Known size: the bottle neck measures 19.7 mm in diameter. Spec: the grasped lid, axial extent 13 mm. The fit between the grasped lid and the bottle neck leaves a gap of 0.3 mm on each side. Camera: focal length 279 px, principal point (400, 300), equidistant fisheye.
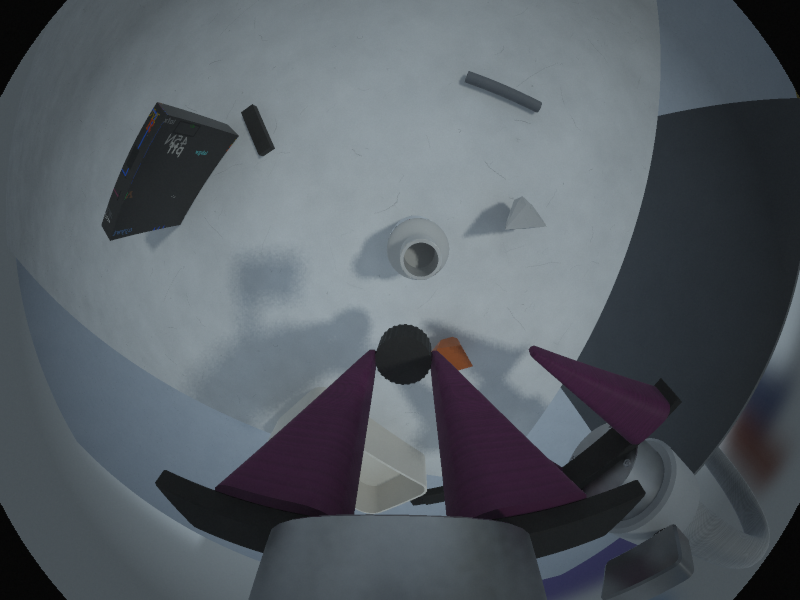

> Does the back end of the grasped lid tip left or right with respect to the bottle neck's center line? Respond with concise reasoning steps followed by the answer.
Leading end at (405, 347)
10 mm back along its center line: (403, 358)
If it were straight, that would be at (405, 358)
The difference has a component of 1.5 px left
At about 2.16 px/mm, that's 1.5 / 2.16 = 0.7 mm
Its back end leans asin(0.7 / 10) = 4° that way, so its leading end points right
Answer: left
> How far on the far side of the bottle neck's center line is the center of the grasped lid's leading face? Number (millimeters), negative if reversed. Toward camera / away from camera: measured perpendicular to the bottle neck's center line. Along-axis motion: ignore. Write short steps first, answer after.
Leading end at (405, 347), bottle neck at (421, 259)
Gap along the axis ≈ 5.1 mm
Pushed straight on, it lands at (405, 343)
Its miss has a component of 82.3 px away from the camera
Scale that way ≈ 1.95 px/mm
Offset = 82.3 / 1.95 = 42.2 mm
Answer: 42.2
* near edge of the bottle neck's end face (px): (419, 238)
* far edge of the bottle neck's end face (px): (422, 280)
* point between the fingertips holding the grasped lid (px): (403, 358)
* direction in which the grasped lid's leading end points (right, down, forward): [0.09, -0.31, 0.95]
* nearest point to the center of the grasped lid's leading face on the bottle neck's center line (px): (421, 262)
